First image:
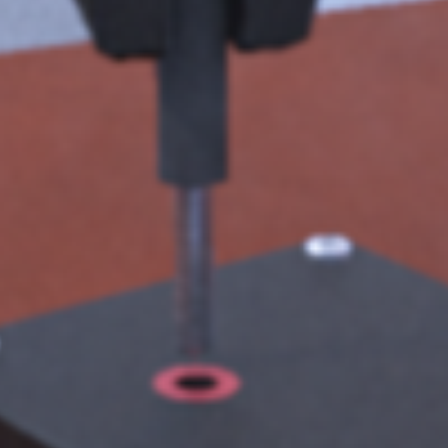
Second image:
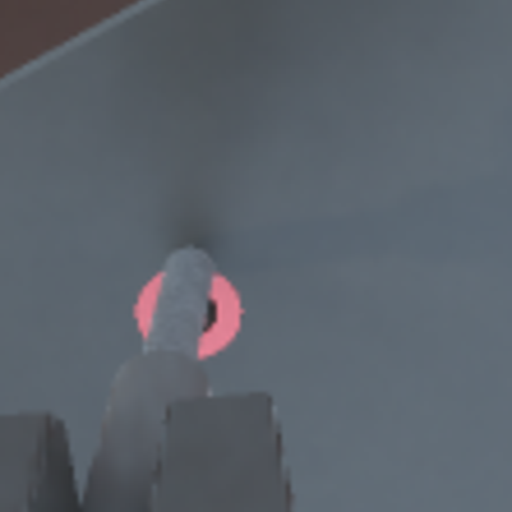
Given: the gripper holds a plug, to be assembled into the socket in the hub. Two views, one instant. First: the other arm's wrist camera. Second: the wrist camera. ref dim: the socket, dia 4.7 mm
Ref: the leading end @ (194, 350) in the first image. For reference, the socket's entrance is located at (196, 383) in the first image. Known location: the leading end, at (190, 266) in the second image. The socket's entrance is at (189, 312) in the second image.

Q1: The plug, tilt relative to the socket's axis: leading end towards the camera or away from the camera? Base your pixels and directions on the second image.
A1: away

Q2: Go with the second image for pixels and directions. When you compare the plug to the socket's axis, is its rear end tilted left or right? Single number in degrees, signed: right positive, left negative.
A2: -1

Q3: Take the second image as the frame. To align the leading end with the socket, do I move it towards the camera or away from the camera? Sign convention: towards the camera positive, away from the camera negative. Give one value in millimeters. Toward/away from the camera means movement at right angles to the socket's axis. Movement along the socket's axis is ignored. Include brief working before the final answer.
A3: The second image: leading end at (190, 266), socket at (189, 312)
The first image: leading end at (194, 350), socket at (196, 383)
Let g be the gap along the axis, d the offset away from the second image's camera, and s the offset to the right in the second image
s ≈ -0.5 mm
In the second image it looks -3.4 mm out along the axis: 0.54 g + 0.84 d = -3.4
In the first image it looks 3.3 mm out along the axis: 0.92 g - 0.4 d - 0.03 s = 3.3
Solving: g = 1.4 mm, d = -5.0 mm
Answer: -5.0
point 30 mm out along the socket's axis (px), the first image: (199, 90)
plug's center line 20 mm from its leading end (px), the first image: (192, 157)
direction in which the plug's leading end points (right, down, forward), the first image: [0.03, 0.90, 0.44]
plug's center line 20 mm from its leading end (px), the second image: (157, 409)
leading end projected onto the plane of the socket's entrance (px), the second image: (192, 257)
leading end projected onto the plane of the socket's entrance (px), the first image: (194, 363)

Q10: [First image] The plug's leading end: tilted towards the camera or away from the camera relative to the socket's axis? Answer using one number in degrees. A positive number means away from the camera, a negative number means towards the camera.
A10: -2

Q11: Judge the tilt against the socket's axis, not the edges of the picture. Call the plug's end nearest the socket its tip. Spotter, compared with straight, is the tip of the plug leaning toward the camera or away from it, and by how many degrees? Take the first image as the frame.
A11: Toward the camera, 2°
